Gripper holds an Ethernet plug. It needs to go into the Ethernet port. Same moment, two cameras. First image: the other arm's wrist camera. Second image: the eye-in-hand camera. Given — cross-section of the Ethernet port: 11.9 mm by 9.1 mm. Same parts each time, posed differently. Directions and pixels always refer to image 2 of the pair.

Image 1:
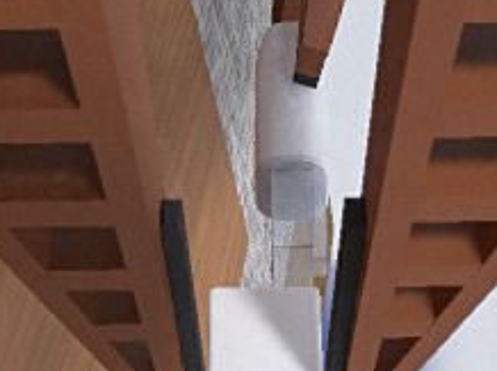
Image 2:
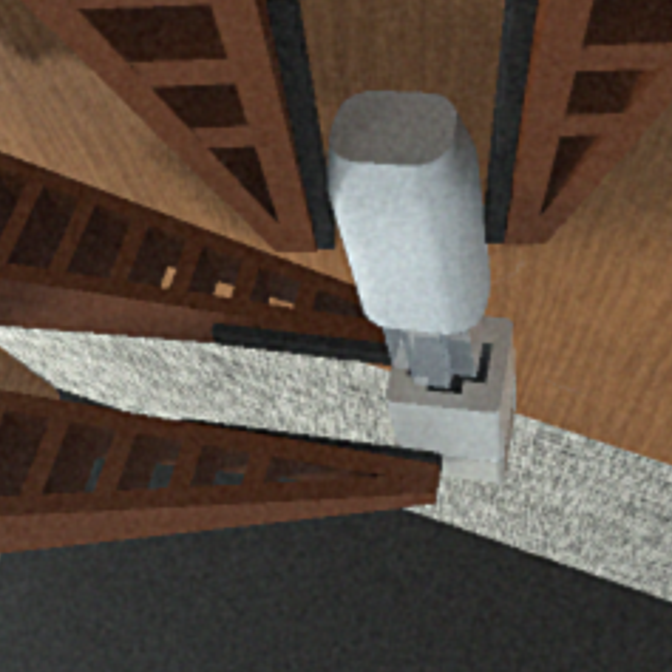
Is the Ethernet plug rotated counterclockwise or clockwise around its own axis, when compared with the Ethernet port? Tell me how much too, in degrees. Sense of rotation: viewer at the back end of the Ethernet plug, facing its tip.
1° clockwise
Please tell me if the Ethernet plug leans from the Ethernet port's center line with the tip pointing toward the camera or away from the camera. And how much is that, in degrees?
1° away
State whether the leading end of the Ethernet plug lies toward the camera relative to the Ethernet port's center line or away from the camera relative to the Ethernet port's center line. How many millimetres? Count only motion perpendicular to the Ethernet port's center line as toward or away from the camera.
4.3 mm toward
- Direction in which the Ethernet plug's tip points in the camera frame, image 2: [0.14, 0.54, 0.83]

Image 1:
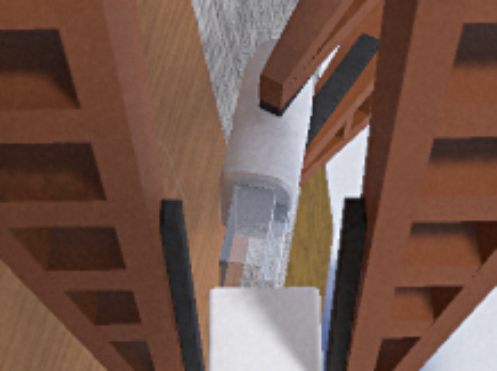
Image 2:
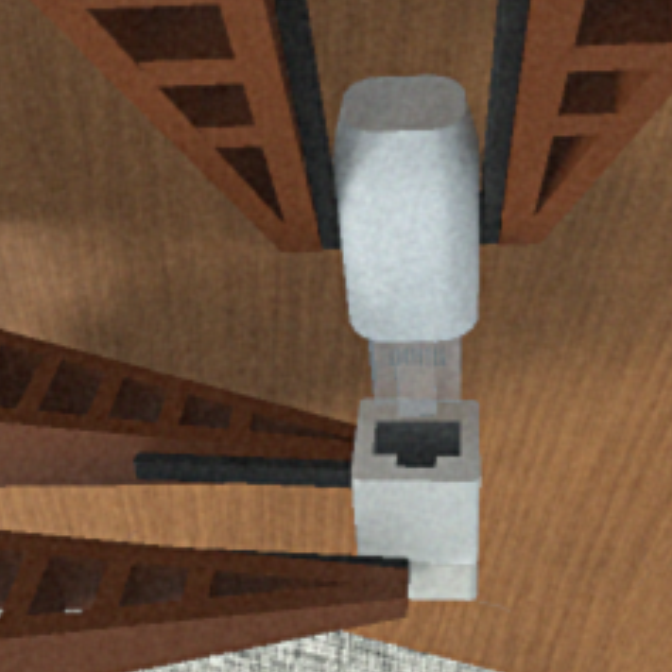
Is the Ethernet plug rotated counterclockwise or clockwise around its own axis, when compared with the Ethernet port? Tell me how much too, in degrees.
2° counterclockwise
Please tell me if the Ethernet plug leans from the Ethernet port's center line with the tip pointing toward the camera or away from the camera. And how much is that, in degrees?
9° away
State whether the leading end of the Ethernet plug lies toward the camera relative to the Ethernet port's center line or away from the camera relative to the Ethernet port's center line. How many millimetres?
3.7 mm away
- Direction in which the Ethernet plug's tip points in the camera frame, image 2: [0.05, 0.70, 0.71]

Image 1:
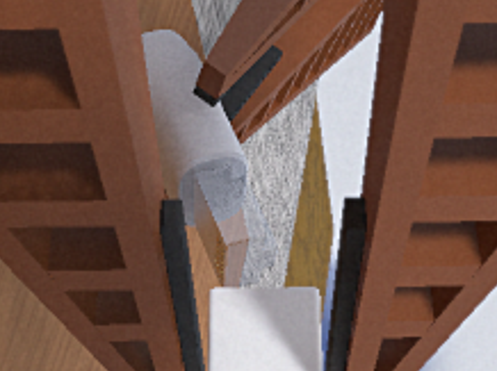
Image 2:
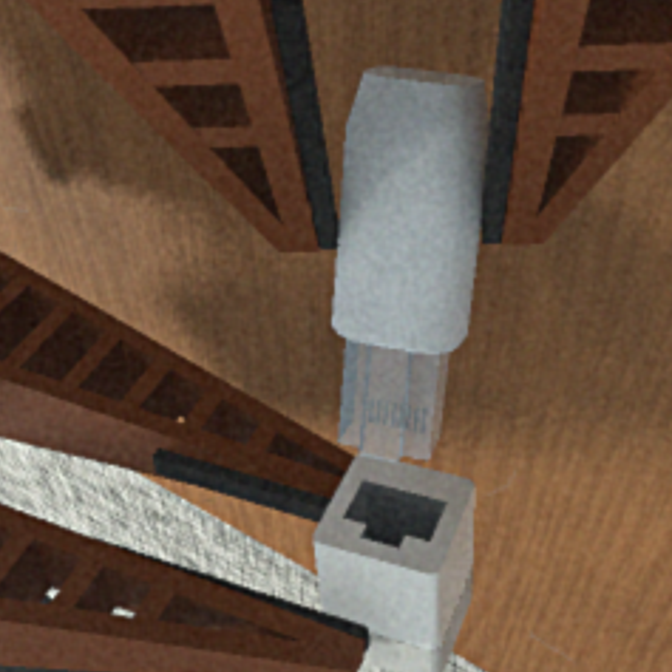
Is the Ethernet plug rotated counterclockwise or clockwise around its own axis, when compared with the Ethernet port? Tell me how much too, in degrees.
6° counterclockwise
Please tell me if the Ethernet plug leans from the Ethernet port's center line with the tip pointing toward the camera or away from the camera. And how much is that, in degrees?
19° toward
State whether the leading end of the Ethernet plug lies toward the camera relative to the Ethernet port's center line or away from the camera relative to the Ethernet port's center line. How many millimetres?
3.5 mm away
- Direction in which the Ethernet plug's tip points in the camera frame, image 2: [-0.09, 0.94, 0.34]
